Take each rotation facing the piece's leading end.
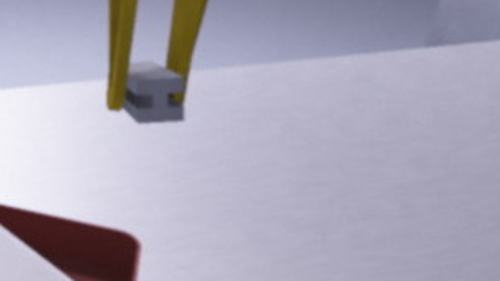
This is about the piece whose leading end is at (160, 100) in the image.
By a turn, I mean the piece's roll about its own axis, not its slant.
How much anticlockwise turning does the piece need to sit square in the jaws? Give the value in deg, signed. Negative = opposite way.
-9
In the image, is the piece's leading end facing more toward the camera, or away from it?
toward
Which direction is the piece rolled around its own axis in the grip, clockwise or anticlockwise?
anticlockwise
